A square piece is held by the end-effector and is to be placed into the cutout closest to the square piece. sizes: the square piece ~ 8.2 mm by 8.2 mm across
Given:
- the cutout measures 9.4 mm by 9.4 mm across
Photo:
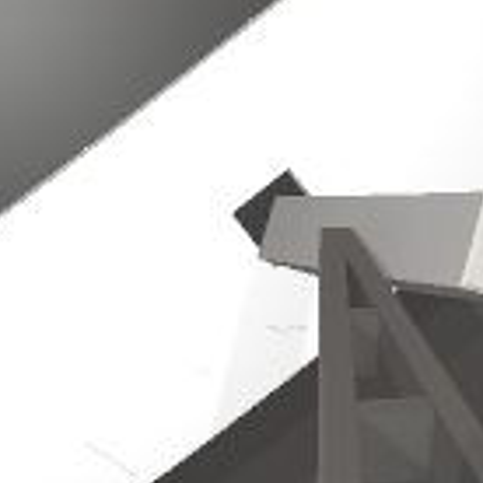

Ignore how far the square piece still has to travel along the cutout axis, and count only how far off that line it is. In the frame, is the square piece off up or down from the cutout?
down
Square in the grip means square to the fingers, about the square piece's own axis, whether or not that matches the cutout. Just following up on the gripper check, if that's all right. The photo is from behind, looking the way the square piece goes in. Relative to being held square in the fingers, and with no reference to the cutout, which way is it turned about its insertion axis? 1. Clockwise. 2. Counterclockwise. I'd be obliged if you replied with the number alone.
1
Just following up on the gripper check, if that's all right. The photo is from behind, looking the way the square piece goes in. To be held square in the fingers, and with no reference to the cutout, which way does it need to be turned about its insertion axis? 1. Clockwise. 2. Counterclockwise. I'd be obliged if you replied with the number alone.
2
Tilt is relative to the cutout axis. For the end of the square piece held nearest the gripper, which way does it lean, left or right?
right
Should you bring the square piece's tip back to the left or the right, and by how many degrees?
The right, 3°
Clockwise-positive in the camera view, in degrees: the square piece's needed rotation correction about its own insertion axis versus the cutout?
33°
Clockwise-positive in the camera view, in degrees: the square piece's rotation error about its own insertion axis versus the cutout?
-33°
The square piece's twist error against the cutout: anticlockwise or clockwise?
The twist error is anticlockwise.
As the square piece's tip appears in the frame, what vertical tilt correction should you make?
Tip tilted up
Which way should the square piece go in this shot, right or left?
It should go left.
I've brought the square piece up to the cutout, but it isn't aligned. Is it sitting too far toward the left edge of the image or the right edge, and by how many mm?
The right edge, 1.1 mm
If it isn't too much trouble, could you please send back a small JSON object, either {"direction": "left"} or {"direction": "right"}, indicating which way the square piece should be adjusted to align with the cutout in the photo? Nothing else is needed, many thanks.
{"direction": "left"}
